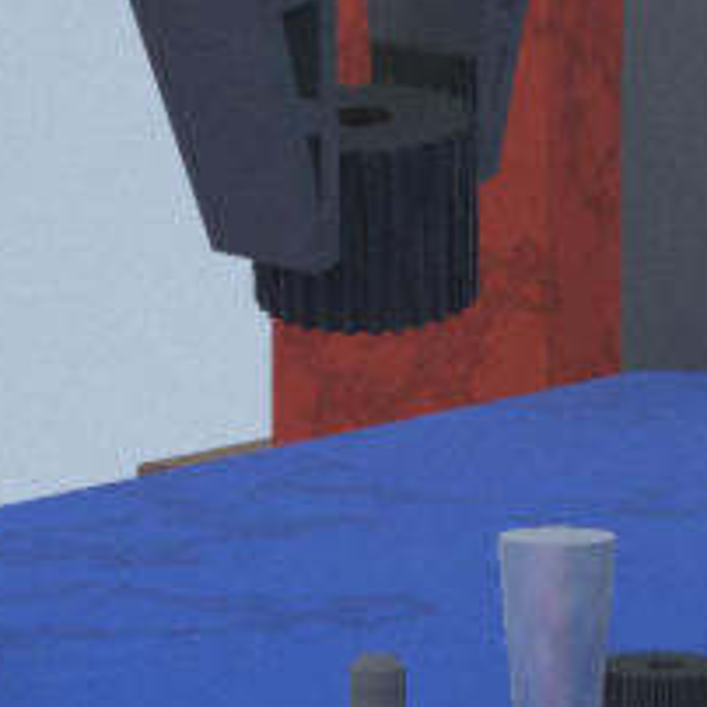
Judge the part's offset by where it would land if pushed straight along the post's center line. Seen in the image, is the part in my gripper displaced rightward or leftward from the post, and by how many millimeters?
Leftward, 0.8 mm
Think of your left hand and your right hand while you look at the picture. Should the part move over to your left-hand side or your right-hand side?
It should move over to the right-hand side.
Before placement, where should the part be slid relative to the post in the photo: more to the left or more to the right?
It should be slid more to the right.
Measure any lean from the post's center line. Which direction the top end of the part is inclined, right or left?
It is inclined to the left.
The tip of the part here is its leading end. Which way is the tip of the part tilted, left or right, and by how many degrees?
Right, 2 degrees
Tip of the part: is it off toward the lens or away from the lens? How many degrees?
Away from the lens, 20°
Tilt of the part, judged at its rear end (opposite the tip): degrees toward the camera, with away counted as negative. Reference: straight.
20°
